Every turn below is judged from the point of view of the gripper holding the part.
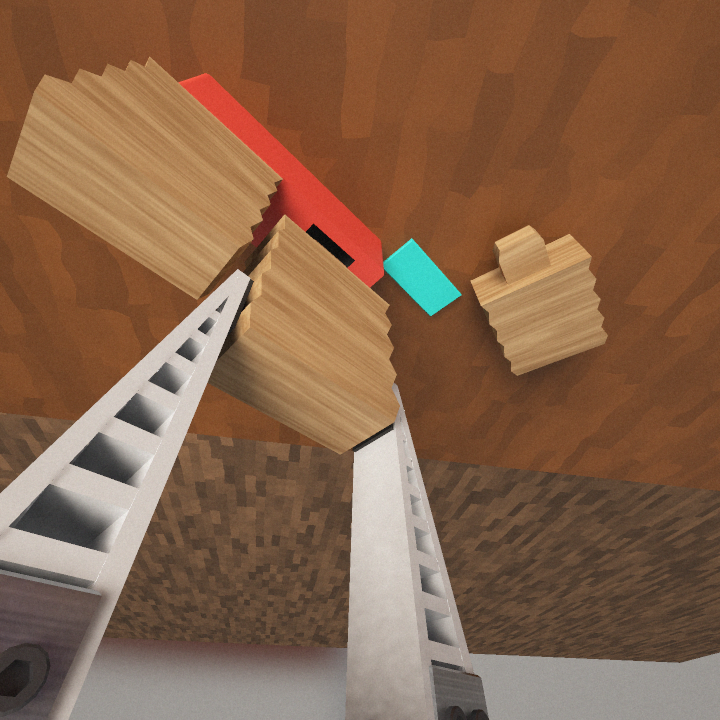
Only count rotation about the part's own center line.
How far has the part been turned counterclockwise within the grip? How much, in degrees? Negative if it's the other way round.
0
